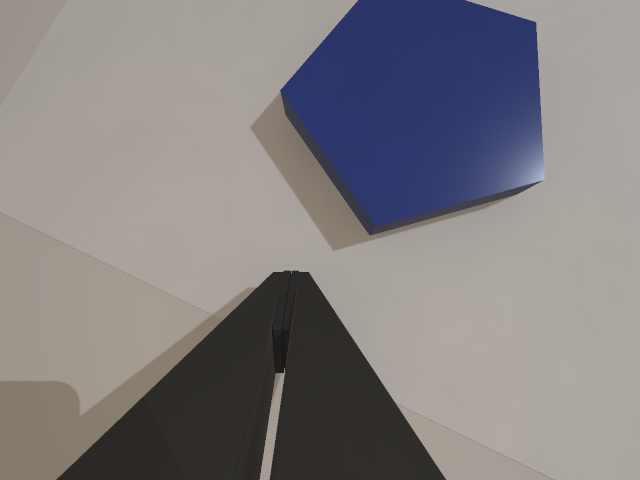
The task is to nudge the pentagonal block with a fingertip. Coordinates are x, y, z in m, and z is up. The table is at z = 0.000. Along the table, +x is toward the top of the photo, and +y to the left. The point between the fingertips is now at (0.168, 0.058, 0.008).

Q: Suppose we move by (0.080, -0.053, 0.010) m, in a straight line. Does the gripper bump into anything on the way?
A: Yes

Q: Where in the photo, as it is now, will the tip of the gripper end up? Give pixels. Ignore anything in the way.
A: (465, 23)
